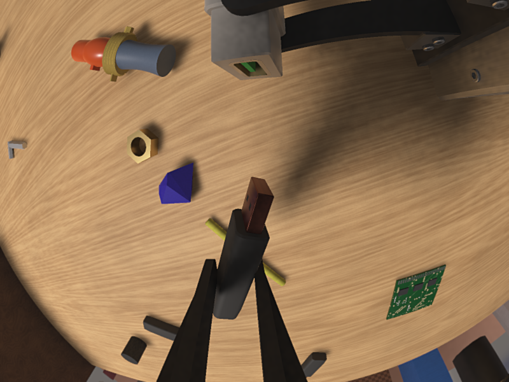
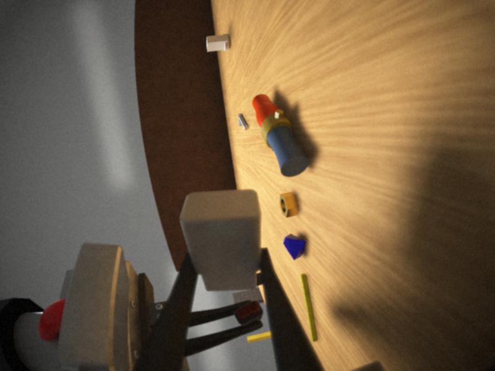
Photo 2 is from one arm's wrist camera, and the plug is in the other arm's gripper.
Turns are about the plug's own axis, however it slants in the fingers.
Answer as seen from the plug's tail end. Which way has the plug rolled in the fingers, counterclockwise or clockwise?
clockwise
